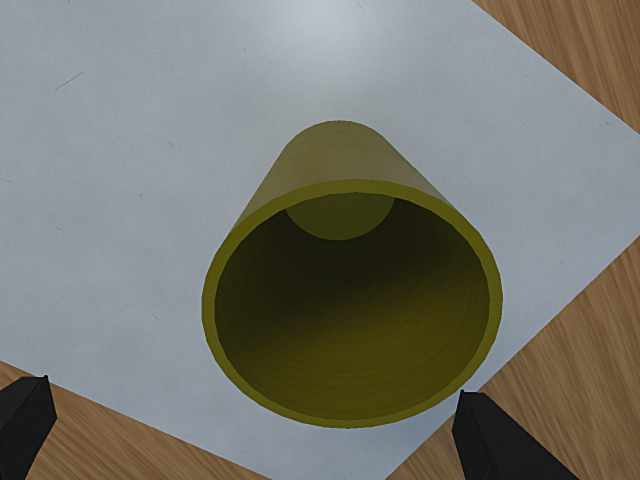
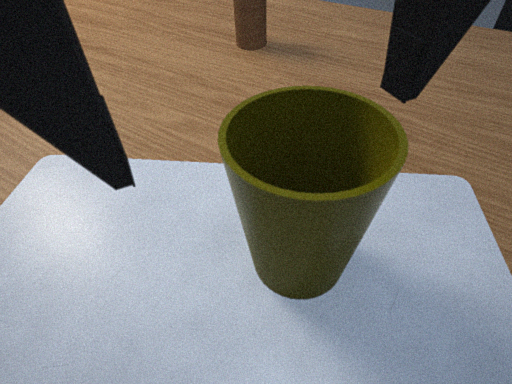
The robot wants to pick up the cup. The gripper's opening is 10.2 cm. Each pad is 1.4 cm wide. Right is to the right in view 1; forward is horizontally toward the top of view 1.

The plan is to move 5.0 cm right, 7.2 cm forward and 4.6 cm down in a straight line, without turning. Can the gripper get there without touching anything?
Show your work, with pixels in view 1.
Path of the gripper's tip: [256, 403] to [445, 78]
Height above the table: 11.8 cm to 7.3 cm
Nothing is in the way.
Answer: Yes
